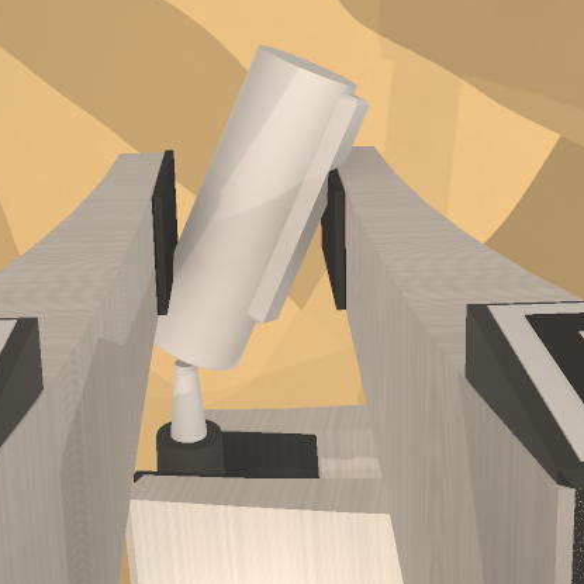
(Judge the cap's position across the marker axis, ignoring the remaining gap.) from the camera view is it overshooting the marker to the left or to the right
to the right

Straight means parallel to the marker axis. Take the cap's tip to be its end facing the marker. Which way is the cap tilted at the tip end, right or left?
Left

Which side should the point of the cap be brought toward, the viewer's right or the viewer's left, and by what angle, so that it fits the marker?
The viewer's right, 24°

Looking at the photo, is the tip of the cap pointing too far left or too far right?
It's pointing too far left.

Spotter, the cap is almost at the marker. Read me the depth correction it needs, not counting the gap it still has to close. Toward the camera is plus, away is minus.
-2.0 mm

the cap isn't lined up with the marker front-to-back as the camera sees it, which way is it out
forward, toward the camera

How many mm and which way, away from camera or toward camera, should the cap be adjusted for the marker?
2.0 mm away from the camera.
